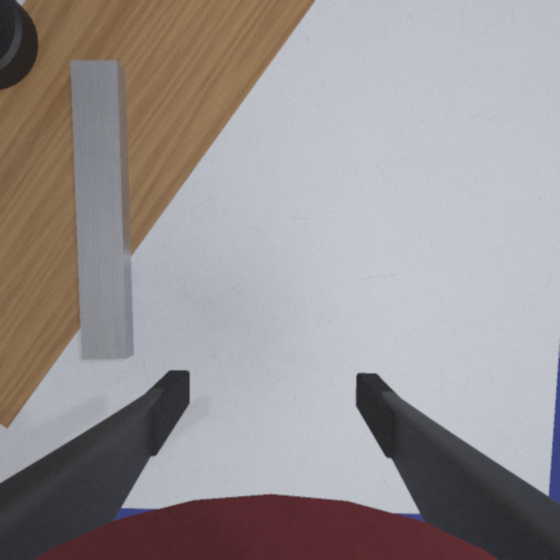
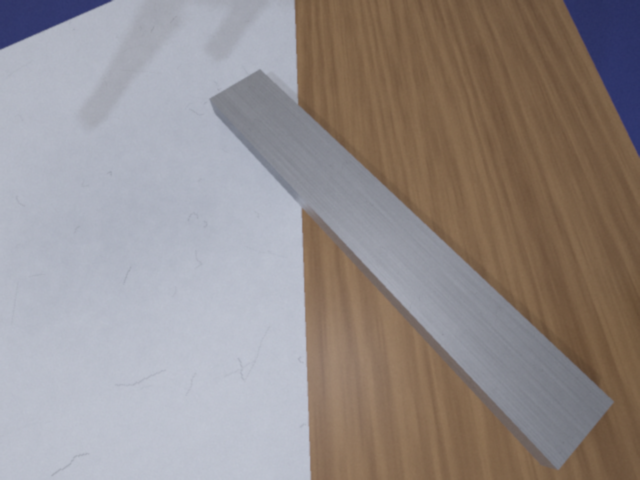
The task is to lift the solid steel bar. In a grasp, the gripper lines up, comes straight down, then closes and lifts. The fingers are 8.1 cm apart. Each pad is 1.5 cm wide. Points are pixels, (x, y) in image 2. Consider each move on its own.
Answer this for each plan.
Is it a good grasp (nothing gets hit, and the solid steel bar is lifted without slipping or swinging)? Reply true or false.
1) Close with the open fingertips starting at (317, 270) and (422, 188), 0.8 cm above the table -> true
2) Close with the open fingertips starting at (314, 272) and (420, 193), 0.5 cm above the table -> true
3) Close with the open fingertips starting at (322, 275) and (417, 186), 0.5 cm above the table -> true
